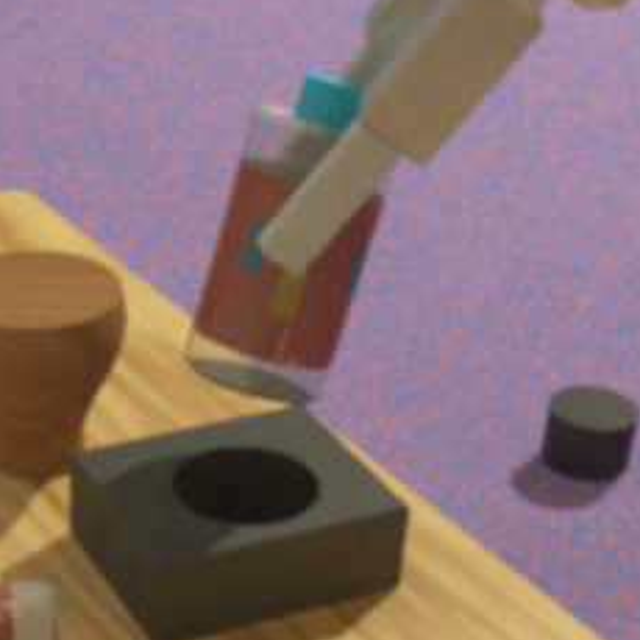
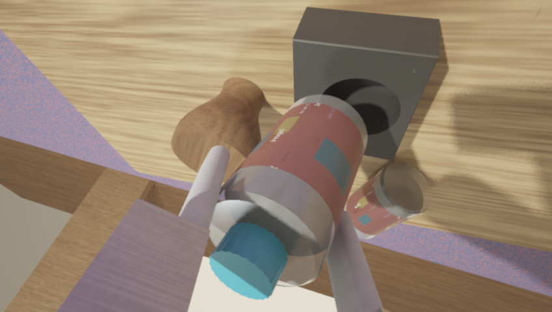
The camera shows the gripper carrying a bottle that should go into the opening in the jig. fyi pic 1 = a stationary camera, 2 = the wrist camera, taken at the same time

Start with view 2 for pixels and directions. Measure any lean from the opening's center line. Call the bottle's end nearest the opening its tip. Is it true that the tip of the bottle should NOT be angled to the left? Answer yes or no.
no
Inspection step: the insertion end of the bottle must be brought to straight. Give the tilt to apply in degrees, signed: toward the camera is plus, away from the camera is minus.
19°
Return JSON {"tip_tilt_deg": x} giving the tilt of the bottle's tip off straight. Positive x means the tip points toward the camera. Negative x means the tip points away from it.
{"tip_tilt_deg": -19}
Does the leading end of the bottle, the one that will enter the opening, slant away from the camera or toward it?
away
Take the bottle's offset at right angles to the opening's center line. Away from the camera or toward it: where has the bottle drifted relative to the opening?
Toward it
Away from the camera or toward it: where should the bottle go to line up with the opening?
Away from it
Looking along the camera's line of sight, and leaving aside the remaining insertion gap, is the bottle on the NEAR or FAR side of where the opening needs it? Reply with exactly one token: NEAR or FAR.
NEAR
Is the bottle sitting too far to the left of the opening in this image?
Yes
